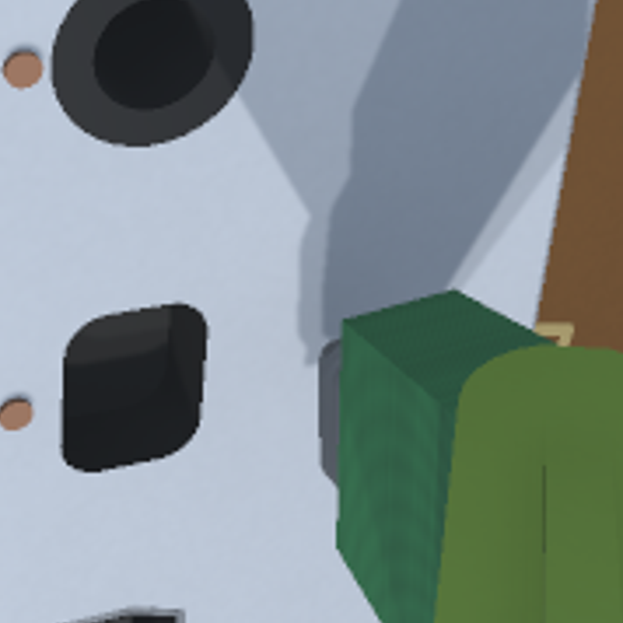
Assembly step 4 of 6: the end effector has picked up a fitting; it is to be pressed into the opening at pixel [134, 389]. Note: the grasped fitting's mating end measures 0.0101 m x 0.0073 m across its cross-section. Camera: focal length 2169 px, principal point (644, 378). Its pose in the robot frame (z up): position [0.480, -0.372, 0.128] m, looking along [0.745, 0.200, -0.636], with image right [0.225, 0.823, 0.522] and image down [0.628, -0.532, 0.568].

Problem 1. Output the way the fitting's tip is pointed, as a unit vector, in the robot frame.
[0.04, -0.08, -1.00]

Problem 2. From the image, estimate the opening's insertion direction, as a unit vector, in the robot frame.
[0.00, 0.00, -1.00]

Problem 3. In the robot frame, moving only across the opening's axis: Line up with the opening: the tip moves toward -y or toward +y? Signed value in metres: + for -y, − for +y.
+0.0112

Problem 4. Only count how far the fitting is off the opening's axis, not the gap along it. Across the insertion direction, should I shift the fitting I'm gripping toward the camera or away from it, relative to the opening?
I should shift it toward the camera.

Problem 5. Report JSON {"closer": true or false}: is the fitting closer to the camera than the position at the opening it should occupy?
{"closer": false}

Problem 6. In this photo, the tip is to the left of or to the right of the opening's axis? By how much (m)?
right, 0.0108 m

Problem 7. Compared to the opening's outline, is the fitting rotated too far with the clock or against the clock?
against

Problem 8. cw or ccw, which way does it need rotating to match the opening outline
cw

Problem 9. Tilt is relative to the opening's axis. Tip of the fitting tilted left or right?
Left

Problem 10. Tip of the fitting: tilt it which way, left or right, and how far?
5° to the right

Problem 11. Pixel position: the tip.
(348, 374)

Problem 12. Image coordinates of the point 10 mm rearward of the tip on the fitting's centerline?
(433, 460)

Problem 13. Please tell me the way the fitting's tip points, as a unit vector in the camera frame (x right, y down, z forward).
[-0.58, -0.50, 0.65]

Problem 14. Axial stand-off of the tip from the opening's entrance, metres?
0.0030 m

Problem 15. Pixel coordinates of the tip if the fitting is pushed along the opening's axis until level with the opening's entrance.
(327, 346)
